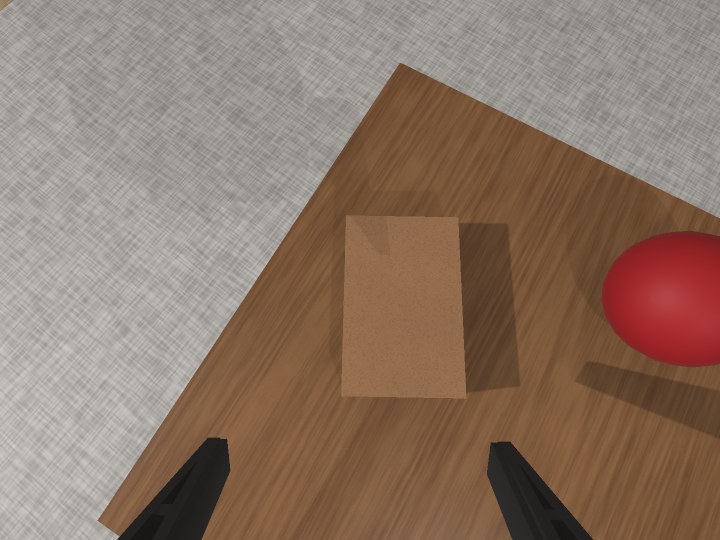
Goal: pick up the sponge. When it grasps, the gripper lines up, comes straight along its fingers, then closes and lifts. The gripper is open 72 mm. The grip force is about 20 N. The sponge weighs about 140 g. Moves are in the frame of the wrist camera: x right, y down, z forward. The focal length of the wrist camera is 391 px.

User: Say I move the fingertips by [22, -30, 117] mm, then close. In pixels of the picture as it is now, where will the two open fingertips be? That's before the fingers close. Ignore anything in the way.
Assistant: [334, 306] and [459, 308]

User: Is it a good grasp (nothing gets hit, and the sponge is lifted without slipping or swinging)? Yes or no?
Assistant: Yes

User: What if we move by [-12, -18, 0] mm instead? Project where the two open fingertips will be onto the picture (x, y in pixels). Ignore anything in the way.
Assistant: [187, 388] and [446, 391]

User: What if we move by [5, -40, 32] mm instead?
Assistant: [274, 301] and [474, 303]

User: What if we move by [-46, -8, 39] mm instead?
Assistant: [143, 384] and [333, 387]

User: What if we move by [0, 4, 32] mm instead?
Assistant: [259, 423] and [458, 426]

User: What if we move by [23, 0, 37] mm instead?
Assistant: [324, 407] and [517, 410]
